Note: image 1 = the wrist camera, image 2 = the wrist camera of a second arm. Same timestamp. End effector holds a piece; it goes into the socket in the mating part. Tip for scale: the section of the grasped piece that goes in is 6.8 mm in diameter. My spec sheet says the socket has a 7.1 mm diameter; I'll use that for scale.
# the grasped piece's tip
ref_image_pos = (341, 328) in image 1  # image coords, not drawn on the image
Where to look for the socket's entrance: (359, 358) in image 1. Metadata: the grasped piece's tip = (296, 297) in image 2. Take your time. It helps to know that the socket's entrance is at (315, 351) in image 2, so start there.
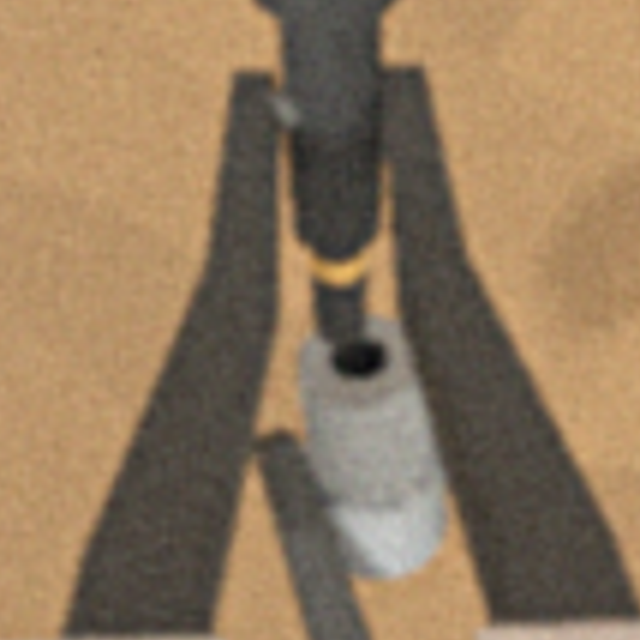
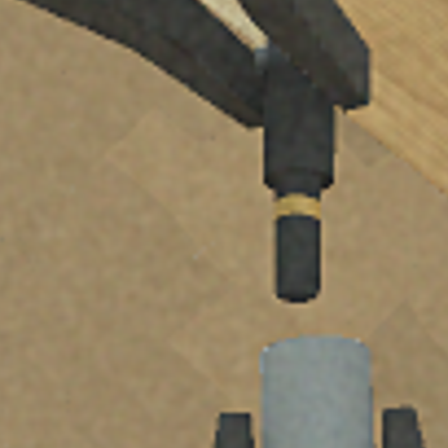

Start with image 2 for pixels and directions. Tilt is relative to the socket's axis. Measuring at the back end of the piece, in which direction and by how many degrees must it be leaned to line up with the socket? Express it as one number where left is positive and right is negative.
+2°
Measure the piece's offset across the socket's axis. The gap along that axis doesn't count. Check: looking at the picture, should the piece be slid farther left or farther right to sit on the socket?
Farther right
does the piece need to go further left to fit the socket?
no
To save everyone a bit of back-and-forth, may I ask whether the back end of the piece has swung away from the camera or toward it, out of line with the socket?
Toward
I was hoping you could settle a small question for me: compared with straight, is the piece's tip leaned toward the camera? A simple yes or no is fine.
No
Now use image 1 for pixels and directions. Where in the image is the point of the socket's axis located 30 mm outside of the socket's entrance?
(337, 174)
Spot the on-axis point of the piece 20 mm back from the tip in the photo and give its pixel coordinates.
(336, 206)
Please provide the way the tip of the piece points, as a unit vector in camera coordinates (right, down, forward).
[0.04, 0.75, 0.66]
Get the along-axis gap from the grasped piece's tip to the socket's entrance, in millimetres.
8 mm
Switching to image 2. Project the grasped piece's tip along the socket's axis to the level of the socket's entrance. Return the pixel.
(298, 349)
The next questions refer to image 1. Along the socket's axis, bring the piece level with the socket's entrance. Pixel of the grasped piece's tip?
(346, 372)
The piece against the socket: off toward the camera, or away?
toward the camera
